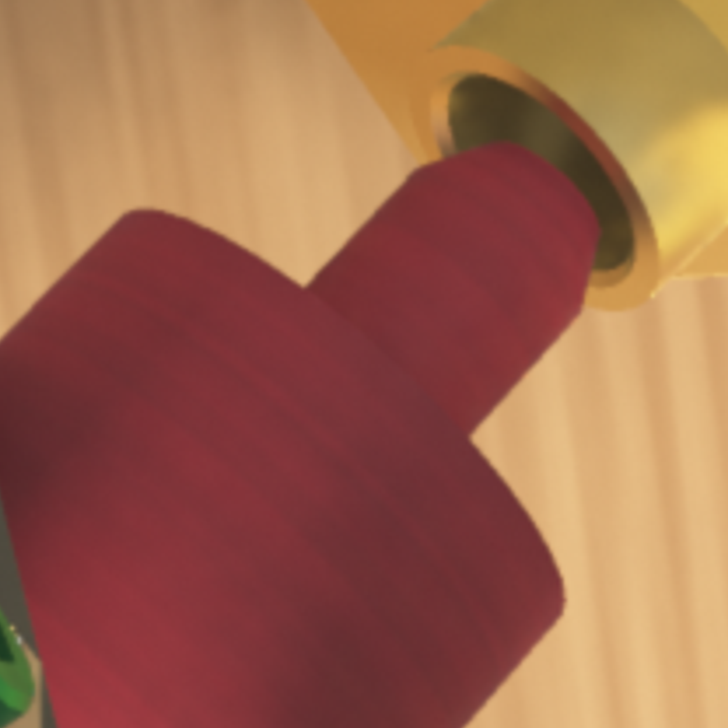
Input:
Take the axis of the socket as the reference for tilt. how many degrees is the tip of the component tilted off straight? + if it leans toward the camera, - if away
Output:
+4°

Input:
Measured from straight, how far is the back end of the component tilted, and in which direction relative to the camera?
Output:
4°, away from the camera

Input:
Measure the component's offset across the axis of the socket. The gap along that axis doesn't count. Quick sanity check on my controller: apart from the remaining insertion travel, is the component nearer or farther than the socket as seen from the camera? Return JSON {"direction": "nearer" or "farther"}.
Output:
{"direction": "nearer"}

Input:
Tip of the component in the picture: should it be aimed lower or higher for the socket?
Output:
lower

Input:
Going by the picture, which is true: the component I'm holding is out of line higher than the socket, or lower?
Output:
lower

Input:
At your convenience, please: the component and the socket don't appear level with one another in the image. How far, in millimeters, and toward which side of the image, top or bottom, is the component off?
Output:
Toward the bottom, 1.2 mm

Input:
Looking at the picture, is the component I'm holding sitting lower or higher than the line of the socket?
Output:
lower
